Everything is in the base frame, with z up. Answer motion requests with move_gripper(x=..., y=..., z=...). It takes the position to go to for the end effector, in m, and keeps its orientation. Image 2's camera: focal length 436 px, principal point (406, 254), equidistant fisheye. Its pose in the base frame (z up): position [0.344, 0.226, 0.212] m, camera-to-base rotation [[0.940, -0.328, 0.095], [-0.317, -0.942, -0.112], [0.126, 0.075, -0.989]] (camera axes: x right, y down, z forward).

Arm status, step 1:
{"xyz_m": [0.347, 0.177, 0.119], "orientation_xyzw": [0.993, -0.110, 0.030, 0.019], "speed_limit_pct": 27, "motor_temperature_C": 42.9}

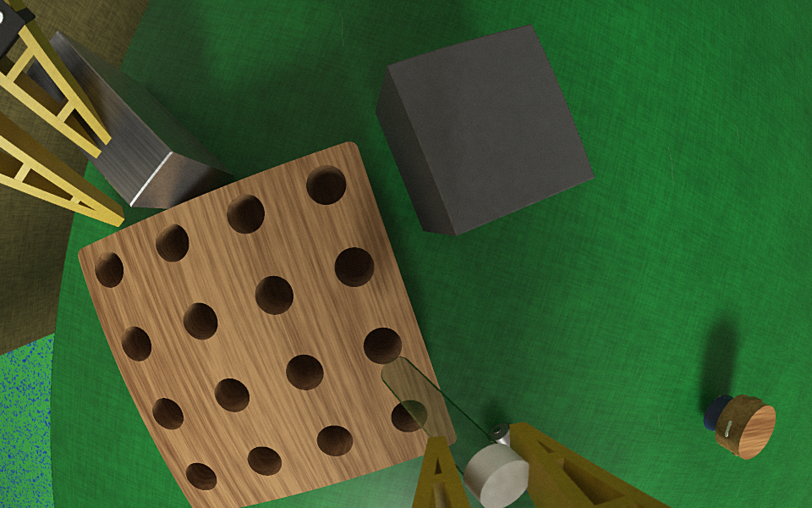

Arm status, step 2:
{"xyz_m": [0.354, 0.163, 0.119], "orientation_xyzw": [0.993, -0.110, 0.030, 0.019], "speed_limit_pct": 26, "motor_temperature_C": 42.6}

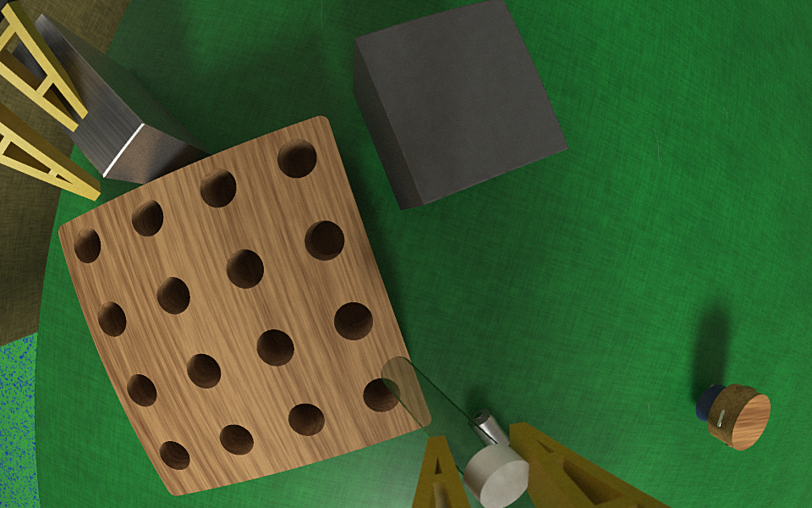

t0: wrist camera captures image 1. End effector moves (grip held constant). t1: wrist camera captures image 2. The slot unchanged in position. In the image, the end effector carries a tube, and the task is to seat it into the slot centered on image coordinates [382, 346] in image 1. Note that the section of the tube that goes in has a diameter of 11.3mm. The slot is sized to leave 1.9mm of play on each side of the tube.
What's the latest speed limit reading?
26%
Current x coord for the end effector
0.354
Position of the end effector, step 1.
[0.347, 0.177, 0.119]
